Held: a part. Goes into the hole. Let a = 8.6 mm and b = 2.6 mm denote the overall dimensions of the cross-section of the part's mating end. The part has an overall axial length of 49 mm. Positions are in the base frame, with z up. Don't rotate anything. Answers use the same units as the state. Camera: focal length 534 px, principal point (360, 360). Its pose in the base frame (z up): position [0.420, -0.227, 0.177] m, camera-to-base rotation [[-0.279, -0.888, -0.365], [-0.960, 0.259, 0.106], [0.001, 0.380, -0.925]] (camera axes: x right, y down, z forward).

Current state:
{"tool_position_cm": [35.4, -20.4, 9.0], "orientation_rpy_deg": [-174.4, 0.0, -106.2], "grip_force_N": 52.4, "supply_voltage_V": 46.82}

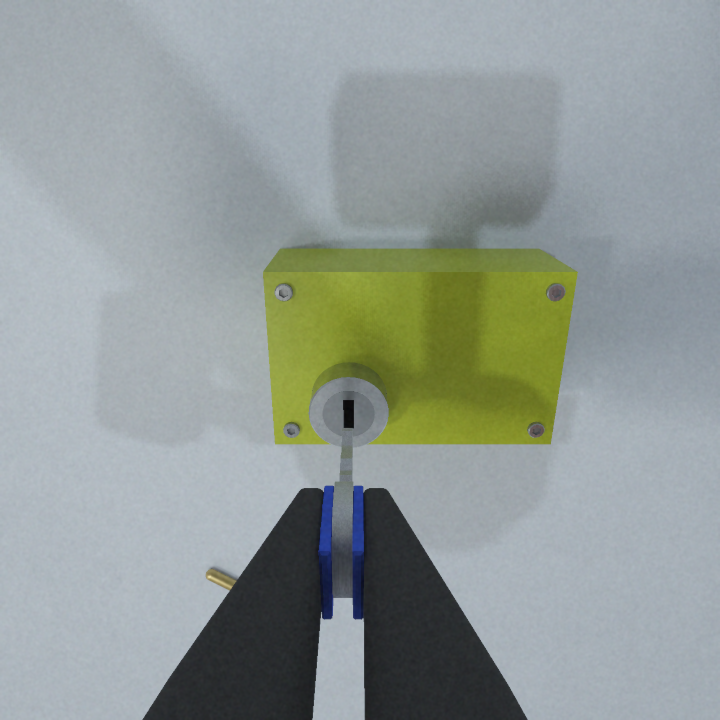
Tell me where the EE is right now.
[35.4, -20.4, 9.0]
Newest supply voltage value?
46.82 V
